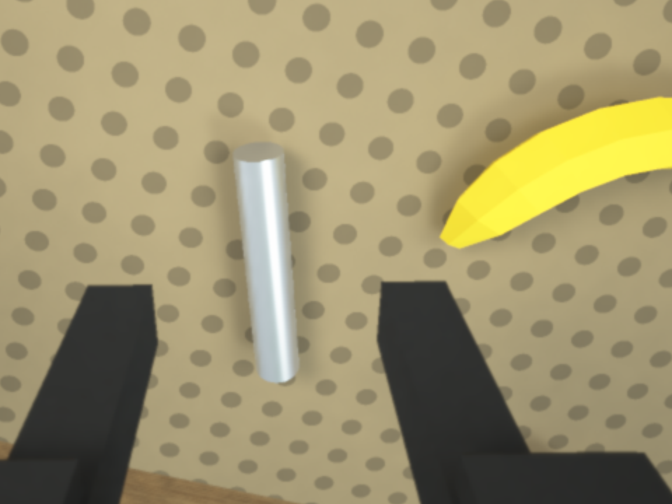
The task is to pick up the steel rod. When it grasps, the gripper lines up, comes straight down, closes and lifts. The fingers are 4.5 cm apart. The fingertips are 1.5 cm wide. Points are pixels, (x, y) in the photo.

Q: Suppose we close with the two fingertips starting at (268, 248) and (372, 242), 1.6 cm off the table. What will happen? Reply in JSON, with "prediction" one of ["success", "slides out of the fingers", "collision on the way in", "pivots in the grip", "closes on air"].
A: {"prediction": "collision on the way in"}
